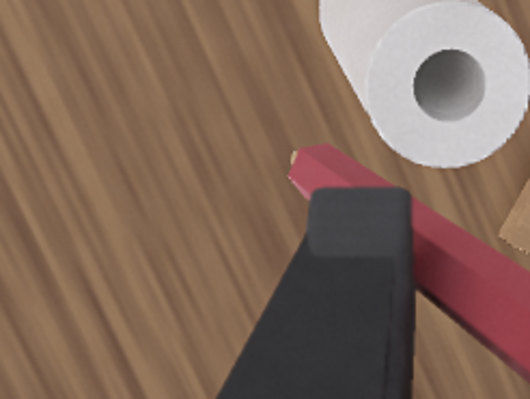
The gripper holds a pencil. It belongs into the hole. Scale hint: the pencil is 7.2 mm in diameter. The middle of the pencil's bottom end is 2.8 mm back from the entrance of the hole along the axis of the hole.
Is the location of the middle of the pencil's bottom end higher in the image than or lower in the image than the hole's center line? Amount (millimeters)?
Lower, 8 mm

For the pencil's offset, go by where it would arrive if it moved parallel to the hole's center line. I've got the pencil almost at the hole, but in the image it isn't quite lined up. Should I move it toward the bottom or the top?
top

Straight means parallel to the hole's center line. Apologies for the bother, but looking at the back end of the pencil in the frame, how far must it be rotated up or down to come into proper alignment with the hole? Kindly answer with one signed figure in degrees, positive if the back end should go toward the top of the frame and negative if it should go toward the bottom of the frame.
-4°

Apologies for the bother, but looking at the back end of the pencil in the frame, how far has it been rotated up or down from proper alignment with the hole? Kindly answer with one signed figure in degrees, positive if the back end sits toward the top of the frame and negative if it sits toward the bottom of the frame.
+4°
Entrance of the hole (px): [449, 85]
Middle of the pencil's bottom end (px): [293, 153]
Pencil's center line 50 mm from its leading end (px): [408, 237]
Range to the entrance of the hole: 19.5 cm
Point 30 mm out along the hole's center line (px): [496, 137]
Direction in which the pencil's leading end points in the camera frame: [-0.35, -0.05, 0.94]
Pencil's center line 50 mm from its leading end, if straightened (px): [330, 279]
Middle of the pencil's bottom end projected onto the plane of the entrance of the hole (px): [292, 148]
